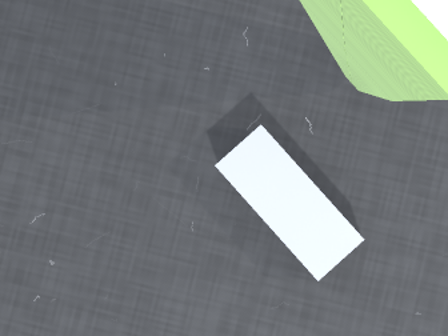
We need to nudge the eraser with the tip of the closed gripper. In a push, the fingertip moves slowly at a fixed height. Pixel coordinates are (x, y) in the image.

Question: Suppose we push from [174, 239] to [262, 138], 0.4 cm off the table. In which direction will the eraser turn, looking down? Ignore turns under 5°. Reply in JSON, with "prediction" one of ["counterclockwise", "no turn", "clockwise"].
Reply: {"prediction": "clockwise"}
